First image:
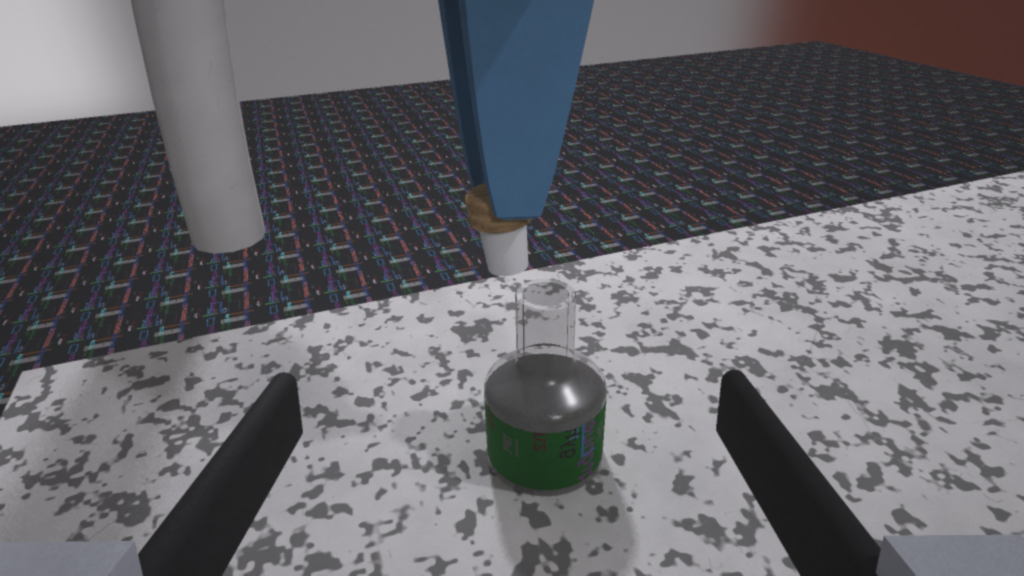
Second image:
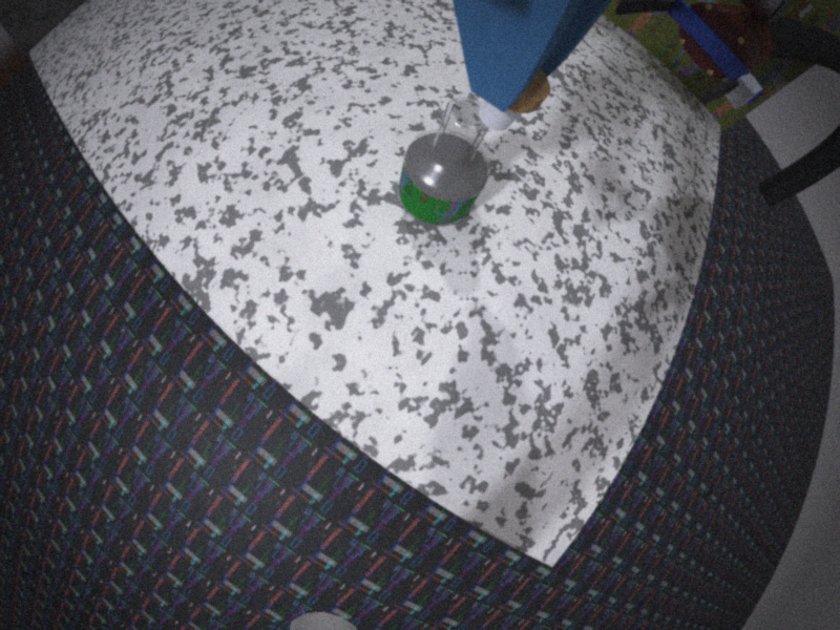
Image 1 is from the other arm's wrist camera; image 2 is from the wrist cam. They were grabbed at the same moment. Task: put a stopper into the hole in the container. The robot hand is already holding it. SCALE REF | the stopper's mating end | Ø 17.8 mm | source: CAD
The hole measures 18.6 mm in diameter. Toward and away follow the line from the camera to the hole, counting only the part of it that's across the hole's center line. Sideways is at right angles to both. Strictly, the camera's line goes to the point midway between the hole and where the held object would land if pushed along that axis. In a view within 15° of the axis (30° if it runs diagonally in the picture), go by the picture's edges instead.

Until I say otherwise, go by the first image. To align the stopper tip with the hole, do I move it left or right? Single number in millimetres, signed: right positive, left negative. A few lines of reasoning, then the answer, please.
Tip at [508, 266], hole at [545, 293]
Gap along the axis ≈ 12.6 mm
Pushed straight in, it lands at [509, 293]
Its miss has a component of 36.5 px left
Scale that way ≈ 2.49 px/mm
Offset = 36.5 / 2.49 = 14.7 mm
Answer: 14.7
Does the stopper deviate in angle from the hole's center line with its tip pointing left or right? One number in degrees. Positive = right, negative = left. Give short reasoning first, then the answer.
Tip at [508, 266]
10 mm back along its center line: [505, 243]
If it were straight, that would be at [507, 243]
The difference has a component of 2.6 px left
At about 2.6 px/mm, that's 2.6 / 2.6 = 1.0 mm
Its back end leans asin(1.0 / 10) = 6° that way, so its tip points right
Answer: 6
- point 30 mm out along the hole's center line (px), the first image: [545, 225]
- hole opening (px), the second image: [469, 112]
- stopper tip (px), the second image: [494, 117]
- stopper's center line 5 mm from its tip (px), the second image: [498, 111]
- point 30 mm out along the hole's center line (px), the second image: [488, 70]
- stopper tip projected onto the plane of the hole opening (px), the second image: [485, 133]
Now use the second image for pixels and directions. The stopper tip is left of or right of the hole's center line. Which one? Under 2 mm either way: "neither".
right
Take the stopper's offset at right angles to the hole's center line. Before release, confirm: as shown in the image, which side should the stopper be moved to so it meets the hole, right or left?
Left
